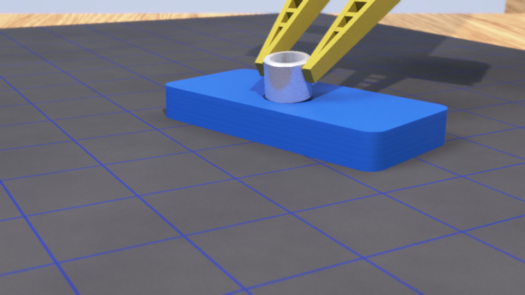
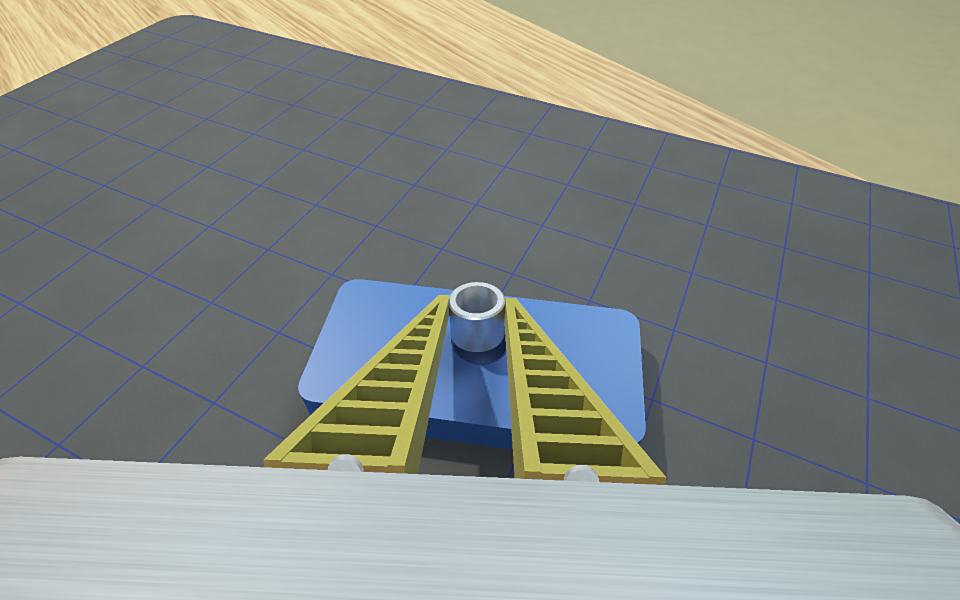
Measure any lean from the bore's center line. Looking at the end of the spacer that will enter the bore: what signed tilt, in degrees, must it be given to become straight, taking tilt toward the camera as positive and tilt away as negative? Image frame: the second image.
-8°

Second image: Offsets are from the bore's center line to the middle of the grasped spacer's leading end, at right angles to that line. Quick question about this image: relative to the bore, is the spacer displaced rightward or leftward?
It's displaced leftward.

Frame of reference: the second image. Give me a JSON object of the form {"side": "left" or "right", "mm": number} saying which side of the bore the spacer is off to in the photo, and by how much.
{"side": "left", "mm": 1}

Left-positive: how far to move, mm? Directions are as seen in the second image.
-1 mm

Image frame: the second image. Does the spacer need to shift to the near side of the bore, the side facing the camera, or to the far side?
near
